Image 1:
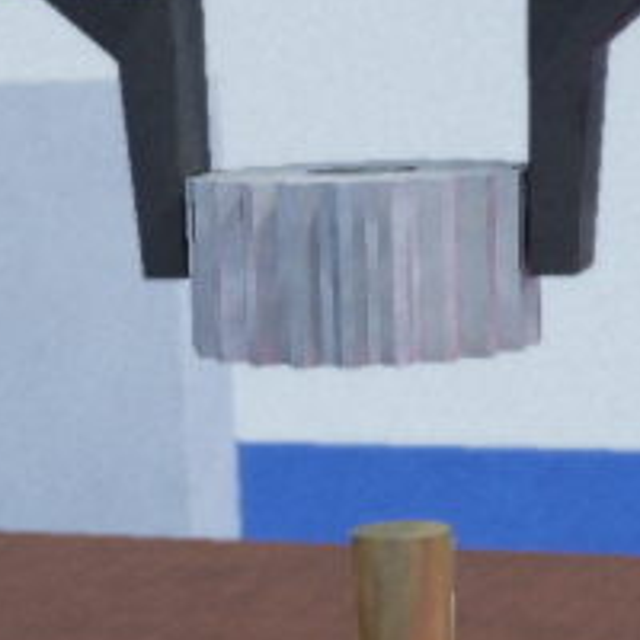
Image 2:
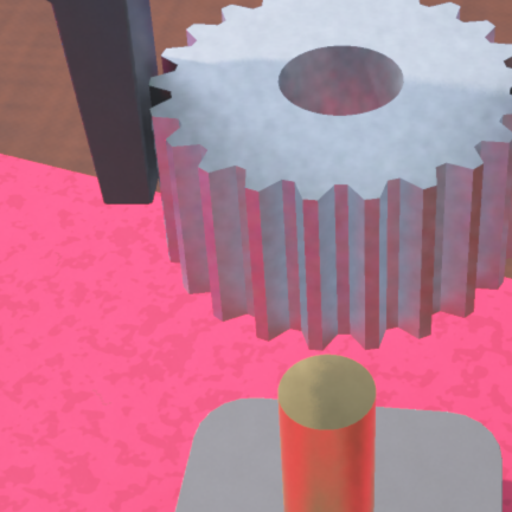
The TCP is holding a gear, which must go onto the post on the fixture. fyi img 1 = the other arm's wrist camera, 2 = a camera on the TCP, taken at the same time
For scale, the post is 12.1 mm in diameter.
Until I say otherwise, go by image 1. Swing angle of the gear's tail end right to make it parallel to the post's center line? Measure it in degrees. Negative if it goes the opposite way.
0
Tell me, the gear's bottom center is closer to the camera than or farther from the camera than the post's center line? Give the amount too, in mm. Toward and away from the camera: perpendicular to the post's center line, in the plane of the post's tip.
4.7 mm closer
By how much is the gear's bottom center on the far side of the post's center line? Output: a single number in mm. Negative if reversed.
-4.7
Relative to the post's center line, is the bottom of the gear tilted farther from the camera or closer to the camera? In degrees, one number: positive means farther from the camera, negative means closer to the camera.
1
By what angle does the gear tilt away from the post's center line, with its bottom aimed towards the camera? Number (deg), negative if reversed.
-1
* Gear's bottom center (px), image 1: (367, 344)
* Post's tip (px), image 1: (401, 529)
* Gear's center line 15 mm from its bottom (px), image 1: (363, 214)
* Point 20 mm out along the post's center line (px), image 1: (396, 363)
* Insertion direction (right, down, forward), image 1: [0.04, 0.97, 0.22]
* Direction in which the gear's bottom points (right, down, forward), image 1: [0.04, 0.97, 0.24]
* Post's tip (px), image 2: (327, 391)
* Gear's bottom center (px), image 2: (343, 222)
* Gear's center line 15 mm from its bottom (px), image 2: (341, 117)
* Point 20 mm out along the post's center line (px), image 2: (324, 272)
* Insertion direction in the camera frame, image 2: [-0.01, 0.80, 0.59]
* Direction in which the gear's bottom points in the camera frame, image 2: [0.00, 0.81, 0.58]
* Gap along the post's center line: 22.9 mm
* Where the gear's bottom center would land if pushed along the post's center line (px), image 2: (344, 358)
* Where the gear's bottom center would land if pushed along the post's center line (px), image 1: (373, 537)
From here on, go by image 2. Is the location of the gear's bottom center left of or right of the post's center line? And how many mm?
2.2 mm right
